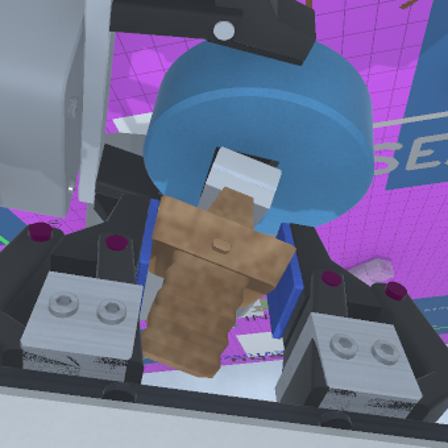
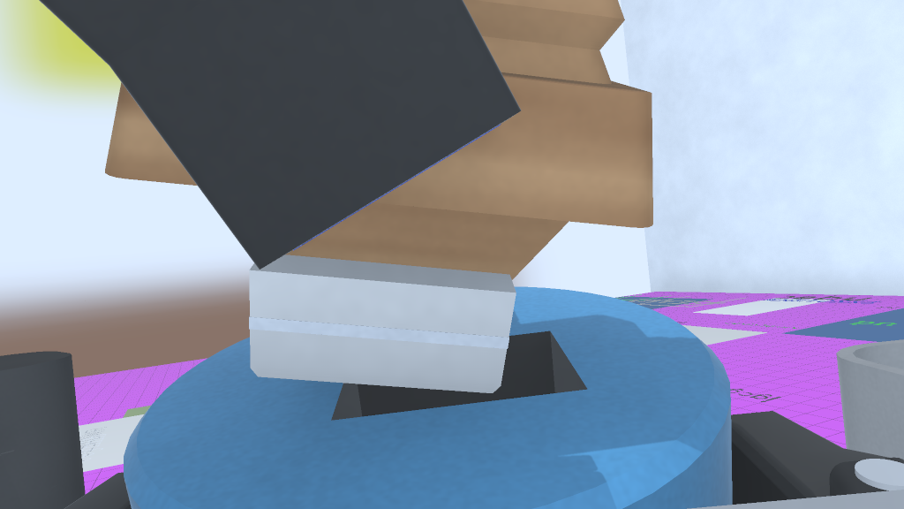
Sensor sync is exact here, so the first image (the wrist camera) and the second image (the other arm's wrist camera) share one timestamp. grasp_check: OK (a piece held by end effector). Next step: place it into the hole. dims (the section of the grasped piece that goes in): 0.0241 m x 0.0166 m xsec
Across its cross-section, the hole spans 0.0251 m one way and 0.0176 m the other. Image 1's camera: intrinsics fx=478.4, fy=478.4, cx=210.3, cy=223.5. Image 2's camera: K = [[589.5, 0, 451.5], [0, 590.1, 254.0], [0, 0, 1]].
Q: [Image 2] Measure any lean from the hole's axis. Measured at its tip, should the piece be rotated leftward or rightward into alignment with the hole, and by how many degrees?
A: Rightward, 12°
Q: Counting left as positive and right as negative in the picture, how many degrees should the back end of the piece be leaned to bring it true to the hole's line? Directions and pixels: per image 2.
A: 12°
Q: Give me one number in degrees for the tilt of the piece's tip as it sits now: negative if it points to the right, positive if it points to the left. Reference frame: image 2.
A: +12°
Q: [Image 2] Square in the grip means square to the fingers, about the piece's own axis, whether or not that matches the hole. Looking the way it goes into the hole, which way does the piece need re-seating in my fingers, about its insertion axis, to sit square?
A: Clockwise
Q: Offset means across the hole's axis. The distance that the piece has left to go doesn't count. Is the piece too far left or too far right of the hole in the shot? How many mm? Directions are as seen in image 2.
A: Left, 8 mm
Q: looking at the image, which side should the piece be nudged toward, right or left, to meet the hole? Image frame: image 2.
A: right
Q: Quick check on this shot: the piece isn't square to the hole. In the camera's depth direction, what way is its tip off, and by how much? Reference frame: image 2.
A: Away from the camera, 11°
